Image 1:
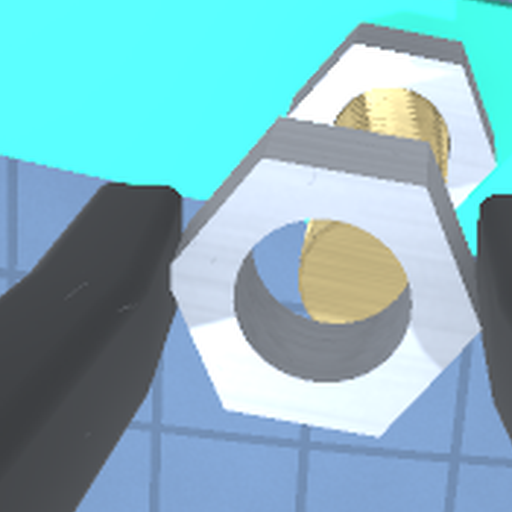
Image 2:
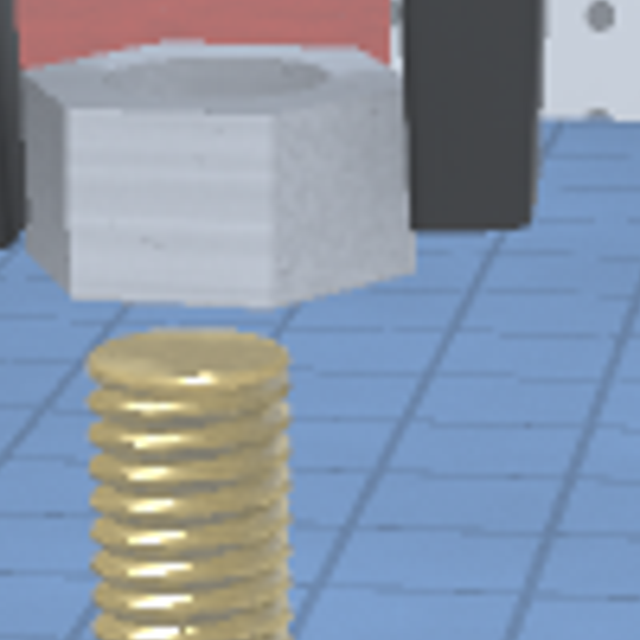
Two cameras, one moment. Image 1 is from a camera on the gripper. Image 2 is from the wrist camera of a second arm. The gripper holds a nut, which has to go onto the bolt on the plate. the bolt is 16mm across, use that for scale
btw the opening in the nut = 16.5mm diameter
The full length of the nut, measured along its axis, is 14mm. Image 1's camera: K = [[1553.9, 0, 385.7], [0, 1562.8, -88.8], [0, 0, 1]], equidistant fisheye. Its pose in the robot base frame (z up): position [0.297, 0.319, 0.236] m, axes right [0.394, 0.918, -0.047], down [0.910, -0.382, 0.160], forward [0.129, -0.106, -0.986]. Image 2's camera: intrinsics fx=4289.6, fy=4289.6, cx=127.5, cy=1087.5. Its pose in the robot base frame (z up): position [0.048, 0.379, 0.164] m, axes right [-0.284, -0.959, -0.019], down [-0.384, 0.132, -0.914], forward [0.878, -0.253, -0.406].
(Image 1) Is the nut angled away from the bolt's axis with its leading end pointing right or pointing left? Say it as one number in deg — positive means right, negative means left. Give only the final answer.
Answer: 0.0
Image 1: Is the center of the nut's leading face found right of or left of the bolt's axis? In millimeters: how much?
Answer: Left, 4.2 mm
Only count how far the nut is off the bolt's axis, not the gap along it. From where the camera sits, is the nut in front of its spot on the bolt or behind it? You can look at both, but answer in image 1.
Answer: in front
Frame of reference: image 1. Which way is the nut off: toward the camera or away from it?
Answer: Toward the camera, 6.6 mm.
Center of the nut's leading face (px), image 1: (333, 248)
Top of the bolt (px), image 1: (369, 283)
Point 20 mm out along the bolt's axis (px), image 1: (357, 365)
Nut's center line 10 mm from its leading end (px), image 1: (325, 287)
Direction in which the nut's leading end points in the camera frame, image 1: [0.05, -0.16, 0.99]
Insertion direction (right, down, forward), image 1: [0.05, -0.16, 0.99]
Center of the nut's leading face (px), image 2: (218, 264)
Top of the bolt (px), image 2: (188, 352)
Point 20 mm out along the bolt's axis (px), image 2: (184, 85)
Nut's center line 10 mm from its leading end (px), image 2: (216, 127)
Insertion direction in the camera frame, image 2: [0.02, 0.91, 0.41]
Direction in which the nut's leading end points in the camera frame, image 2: [0.02, 0.91, 0.41]
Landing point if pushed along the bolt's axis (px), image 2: (219, 377)
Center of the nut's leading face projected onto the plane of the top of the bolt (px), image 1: (340, 219)
